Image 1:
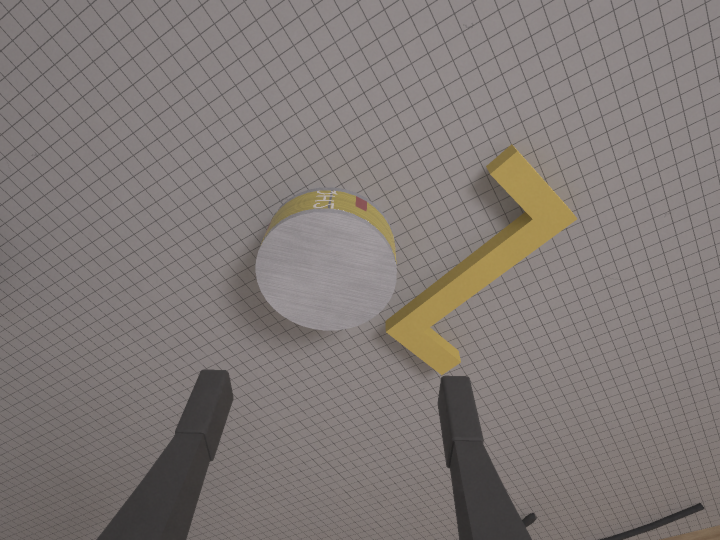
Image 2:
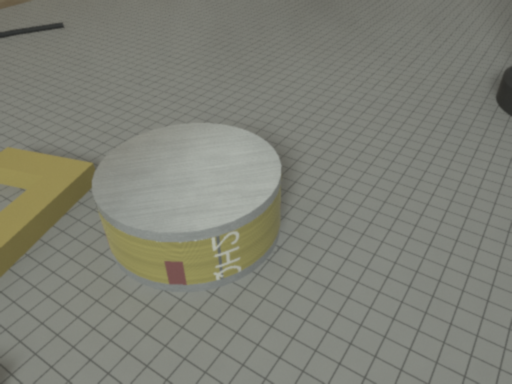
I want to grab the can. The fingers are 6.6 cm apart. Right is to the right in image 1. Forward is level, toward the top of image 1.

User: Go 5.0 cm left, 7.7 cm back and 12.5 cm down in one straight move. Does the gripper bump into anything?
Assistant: No
